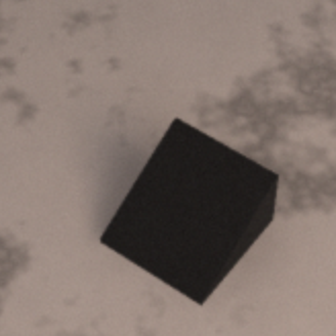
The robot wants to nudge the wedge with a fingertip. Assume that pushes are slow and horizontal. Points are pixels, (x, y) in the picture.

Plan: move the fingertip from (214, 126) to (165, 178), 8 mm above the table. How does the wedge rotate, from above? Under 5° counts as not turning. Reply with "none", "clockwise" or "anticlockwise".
anticlockwise
